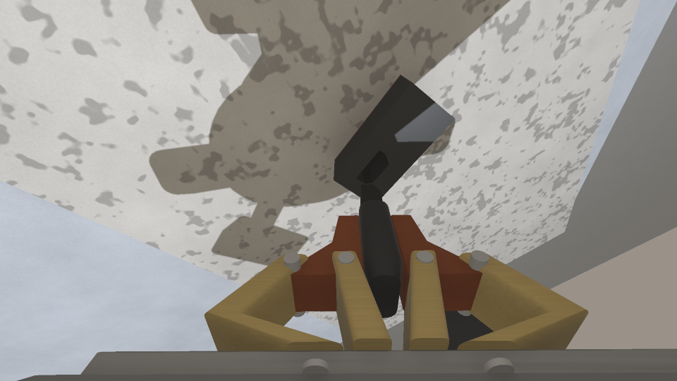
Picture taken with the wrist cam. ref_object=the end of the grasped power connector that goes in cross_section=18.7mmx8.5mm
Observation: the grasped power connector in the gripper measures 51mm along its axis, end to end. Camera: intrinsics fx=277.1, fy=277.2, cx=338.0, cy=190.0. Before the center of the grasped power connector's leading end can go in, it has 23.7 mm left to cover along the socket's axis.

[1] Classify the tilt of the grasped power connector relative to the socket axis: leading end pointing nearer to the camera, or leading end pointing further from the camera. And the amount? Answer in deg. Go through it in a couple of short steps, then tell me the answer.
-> If it were straight, the grasped power connector would be seen about 32° from end-on
It's seen about 32° from end-on
Its rear end leans 32 - 32 = 0°
=> 0°

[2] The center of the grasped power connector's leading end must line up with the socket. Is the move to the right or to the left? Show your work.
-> Leading end at [369, 202], socket at [374, 169]
Gap along the axis ≈ 23.7 mm
Pushed straight in, it lands at [365, 178]
Its miss has a component of 10.4 px to the left
Scale that way ≈ 1.96 px/mm
Offset = 10.4 / 1.96 = 5.3 mm
=> Right

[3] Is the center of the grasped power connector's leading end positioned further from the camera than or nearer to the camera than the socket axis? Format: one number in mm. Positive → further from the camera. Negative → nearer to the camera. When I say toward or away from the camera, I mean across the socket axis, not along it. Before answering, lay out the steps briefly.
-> Leading end at [369, 202], socket at [374, 169]
Gap along the axis ≈ 23.7 mm
Pushed straight in, it lands at [365, 178]
Its miss has a component of 7.6 px further from the camera
Scale that way ≈ 1.75 px/mm
Offset = 7.6 / 1.75 = 4.3 mm
=> 4.3

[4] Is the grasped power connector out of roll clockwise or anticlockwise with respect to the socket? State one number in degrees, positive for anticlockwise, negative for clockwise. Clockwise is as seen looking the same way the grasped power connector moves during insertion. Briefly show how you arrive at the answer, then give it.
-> Across its leading end, its midline runs from [360, 202] to [379, 202]
Matched to the socket, that would run from [362, 197] to [377, 207]
So it's rolled about 37° anticlockwise
=> 37
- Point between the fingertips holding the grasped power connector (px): [373, 231]
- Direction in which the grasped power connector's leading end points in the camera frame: [0.02, -0.49, 0.87]
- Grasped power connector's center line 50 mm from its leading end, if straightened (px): [385, 294]
